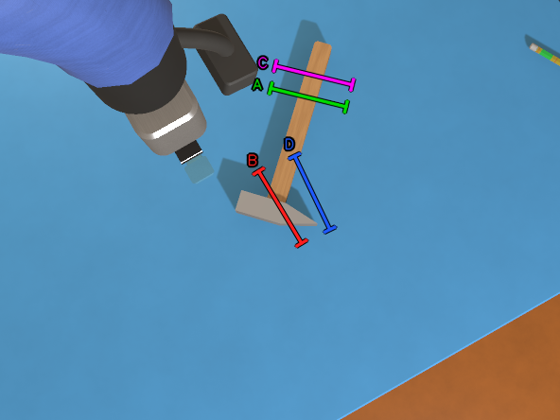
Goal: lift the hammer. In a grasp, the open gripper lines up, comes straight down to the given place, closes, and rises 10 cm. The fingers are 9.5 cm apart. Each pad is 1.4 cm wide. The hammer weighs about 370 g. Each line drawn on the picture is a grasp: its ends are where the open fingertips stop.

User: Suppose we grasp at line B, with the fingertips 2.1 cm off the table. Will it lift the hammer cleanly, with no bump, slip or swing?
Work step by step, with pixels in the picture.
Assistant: Open fingertips: (258, 171) and (301, 243)
Way in: clear.
The fingers overlap it by 0.3 cm from their tips.
Width at the pads: 3.9 cm
Once gripped, the pads press on it about 10° from head-on.
Weight: about 370 g
Center of mass: (274, 199), 1.9 cm horizontally from the middle of where it's gripped
The pads can hold that.
Answer: Yes
